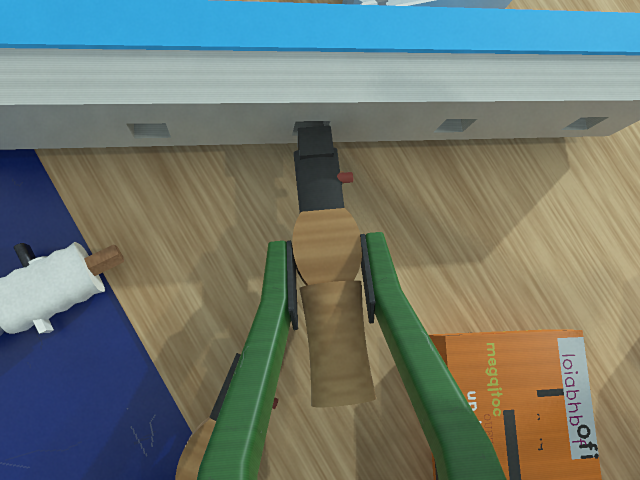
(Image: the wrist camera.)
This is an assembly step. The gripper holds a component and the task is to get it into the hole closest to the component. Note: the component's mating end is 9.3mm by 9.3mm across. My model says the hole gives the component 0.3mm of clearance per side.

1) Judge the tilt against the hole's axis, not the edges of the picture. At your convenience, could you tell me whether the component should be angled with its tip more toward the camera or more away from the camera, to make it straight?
Toward
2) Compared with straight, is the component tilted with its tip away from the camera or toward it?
It's tilted with its tip away from the camera.
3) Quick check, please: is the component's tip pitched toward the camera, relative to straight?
No
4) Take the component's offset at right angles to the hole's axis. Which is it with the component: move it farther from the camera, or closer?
Move it closer to the camera, 1 mm.
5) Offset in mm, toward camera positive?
-1 mm
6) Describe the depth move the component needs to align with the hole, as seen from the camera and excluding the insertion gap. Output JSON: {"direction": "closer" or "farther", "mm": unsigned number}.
{"direction": "closer", "mm": 1}
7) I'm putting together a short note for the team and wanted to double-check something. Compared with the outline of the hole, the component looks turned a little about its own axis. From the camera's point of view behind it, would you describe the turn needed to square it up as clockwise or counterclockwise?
Clockwise
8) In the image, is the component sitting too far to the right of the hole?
Yes
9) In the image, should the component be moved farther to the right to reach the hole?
No
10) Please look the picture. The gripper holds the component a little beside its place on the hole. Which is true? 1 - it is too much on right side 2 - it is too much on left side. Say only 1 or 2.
1
